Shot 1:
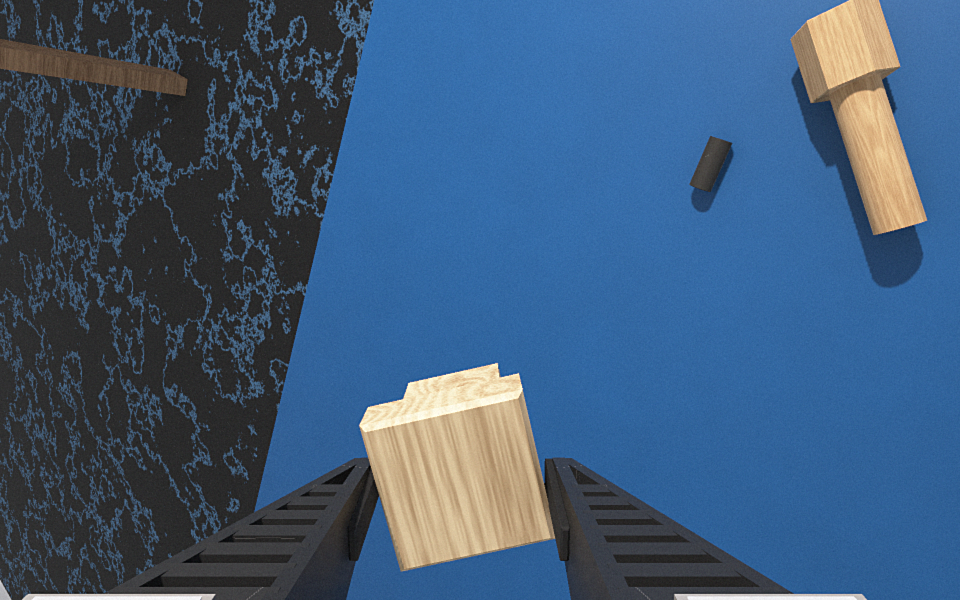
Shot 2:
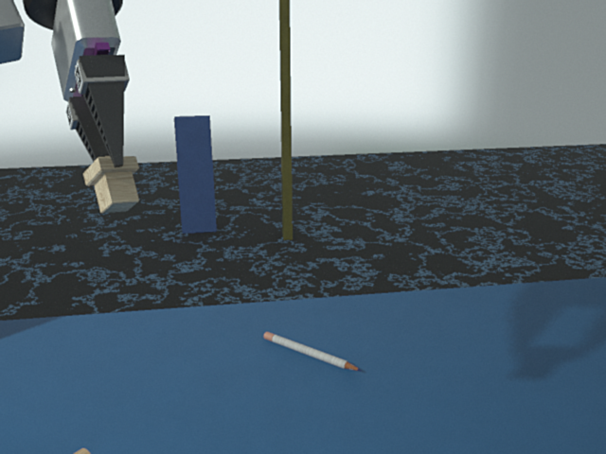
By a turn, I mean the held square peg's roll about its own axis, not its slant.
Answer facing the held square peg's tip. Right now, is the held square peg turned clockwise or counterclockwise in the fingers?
Clockwise
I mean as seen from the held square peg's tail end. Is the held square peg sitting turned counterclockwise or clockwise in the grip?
Counterclockwise
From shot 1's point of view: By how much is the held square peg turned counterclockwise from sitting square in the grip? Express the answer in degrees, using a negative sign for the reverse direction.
+13
